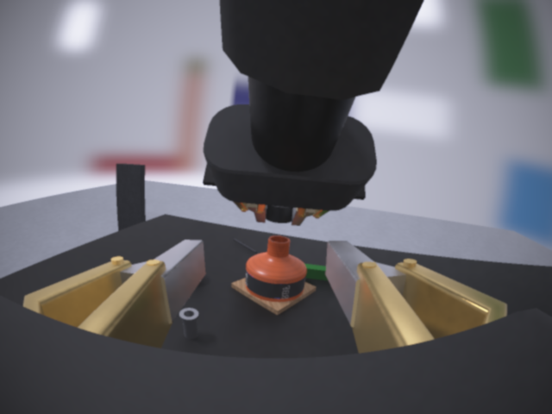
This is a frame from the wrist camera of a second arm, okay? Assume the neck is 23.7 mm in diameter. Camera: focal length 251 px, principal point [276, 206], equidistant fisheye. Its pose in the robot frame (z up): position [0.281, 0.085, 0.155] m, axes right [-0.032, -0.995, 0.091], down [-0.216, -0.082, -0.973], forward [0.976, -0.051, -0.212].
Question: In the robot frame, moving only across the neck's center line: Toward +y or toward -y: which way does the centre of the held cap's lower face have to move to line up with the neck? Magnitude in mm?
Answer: -y, 3 mm

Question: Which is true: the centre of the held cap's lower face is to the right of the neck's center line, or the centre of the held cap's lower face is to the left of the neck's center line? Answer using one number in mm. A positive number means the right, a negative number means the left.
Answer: -3

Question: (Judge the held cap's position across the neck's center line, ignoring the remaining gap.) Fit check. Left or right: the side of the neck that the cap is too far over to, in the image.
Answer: Left

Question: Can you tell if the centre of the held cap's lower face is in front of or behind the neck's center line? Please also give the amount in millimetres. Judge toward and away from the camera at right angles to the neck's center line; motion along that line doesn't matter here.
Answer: Unclear from this view: probably between 8 mm in front and 6 mm behind. A closer look or another angle would help.

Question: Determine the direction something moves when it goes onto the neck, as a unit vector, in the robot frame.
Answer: [0.00, 0.00, -1.00]

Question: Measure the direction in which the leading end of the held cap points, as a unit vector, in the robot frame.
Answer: [0.00, 0.00, -1.00]

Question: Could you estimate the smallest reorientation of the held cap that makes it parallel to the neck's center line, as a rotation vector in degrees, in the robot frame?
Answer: [0, 0, 0]
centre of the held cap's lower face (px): [278, 219]
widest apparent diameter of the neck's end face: 21 px
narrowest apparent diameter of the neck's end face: 7 px
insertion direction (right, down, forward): [-0.09, 0.97, 0.21]
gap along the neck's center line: 22 mm
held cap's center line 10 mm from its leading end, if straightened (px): [279, 210]
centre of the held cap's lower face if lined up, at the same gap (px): [281, 220]
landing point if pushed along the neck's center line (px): [276, 238]
